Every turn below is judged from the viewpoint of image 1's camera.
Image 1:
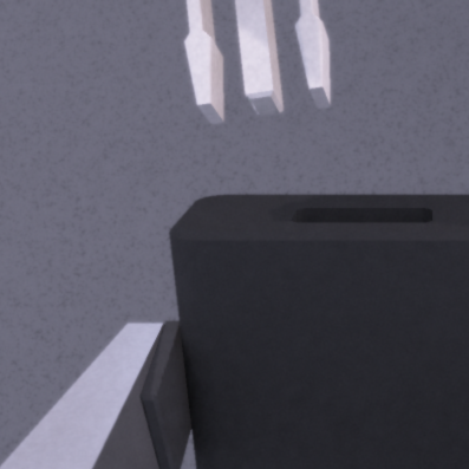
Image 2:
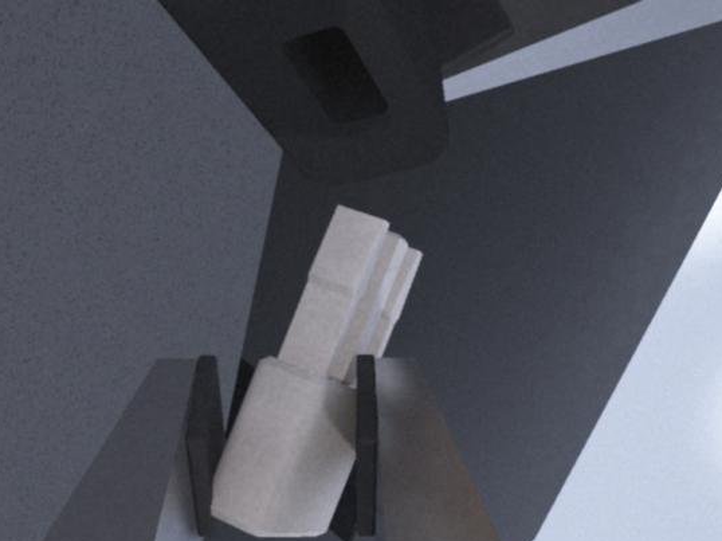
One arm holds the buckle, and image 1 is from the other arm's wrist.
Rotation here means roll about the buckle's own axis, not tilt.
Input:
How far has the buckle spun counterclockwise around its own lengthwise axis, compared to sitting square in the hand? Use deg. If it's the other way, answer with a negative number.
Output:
-22

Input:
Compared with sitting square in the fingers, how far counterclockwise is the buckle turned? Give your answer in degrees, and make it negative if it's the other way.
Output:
-22
